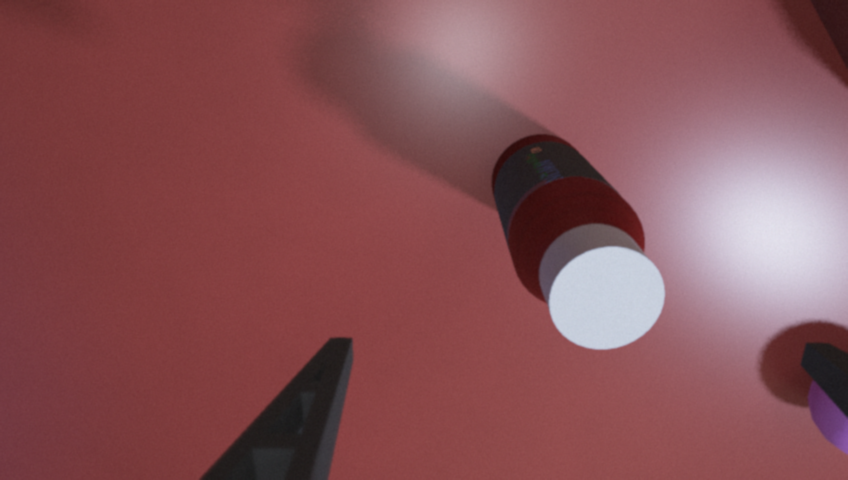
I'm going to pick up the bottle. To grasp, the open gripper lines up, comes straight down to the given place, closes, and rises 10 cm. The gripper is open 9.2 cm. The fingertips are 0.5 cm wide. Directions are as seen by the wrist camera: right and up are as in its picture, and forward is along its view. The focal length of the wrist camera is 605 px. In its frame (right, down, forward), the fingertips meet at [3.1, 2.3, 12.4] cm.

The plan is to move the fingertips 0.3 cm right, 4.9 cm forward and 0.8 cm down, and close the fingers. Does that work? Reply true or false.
false

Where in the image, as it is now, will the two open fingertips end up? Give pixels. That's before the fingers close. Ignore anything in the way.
[383, 347] and [705, 350]

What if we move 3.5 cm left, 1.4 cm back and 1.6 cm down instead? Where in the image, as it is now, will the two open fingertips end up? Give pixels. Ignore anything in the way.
[153, 452] and [659, 460]
